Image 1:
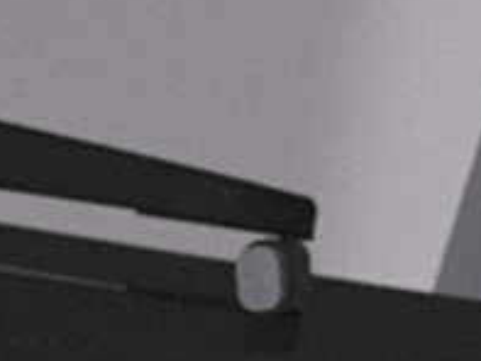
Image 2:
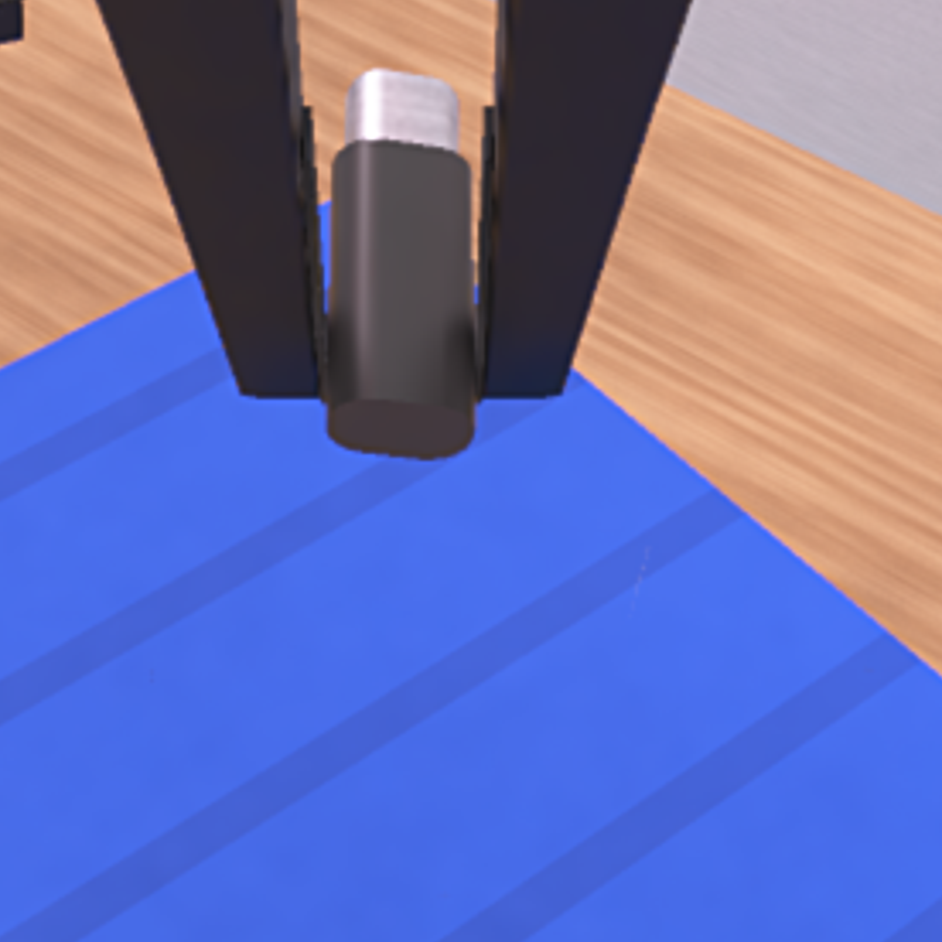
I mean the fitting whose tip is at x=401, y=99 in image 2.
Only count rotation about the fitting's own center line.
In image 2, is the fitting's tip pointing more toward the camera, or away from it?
Away
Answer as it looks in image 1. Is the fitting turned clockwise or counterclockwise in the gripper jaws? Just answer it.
Counterclockwise
